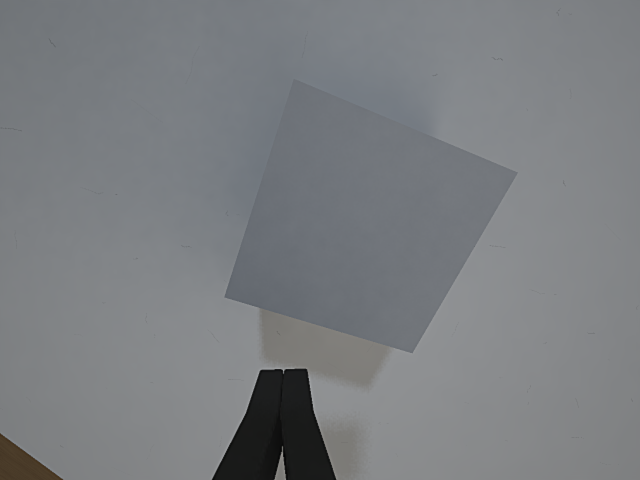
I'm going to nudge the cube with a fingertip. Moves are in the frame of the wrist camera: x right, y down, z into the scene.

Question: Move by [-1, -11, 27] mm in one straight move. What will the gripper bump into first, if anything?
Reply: Nothing

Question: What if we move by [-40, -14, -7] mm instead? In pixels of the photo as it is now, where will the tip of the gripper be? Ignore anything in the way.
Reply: [172, 358]

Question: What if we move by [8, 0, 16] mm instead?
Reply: [306, 373]

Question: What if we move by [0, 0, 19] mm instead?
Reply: [289, 370]

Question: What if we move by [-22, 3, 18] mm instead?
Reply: [238, 378]

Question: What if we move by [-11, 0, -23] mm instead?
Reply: [240, 422]
